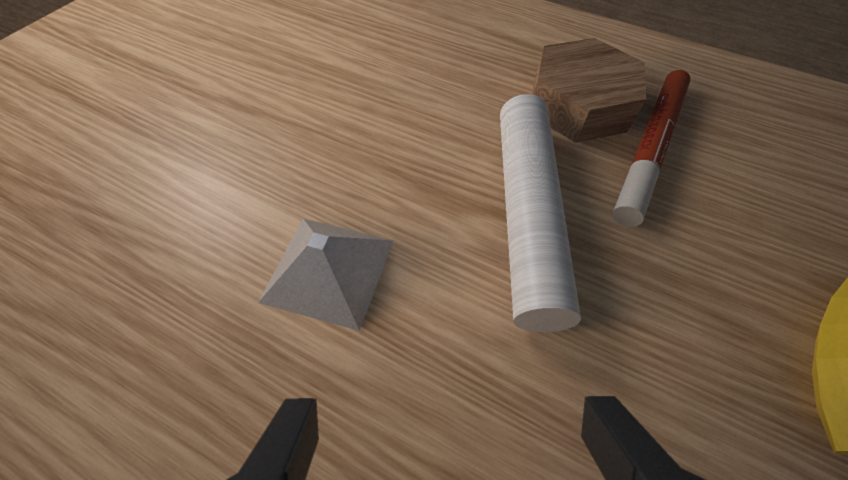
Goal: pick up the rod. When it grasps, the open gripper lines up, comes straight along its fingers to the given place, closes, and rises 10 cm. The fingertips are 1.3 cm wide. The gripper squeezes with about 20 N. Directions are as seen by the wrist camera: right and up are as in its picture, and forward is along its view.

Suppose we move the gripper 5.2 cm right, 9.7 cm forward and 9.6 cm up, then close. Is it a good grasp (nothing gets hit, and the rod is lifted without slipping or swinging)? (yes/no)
no

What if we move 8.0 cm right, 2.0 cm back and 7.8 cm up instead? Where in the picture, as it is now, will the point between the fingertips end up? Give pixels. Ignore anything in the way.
[792, 127]

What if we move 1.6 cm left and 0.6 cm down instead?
[396, 437]

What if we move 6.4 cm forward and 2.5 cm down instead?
[441, 413]

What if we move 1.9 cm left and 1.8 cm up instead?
[386, 356]
